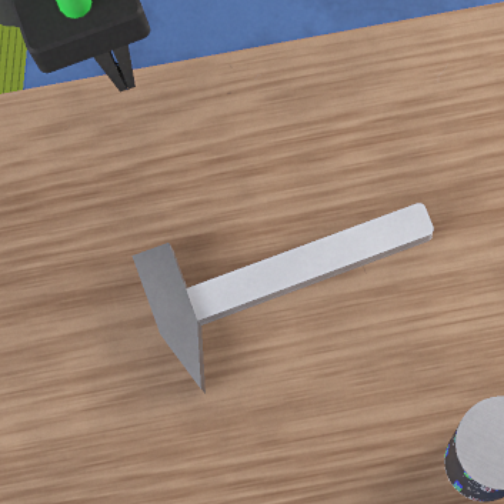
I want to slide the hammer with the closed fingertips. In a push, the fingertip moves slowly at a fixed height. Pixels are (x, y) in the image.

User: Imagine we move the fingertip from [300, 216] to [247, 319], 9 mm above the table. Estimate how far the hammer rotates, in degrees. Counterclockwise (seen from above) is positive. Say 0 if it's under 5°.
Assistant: -36
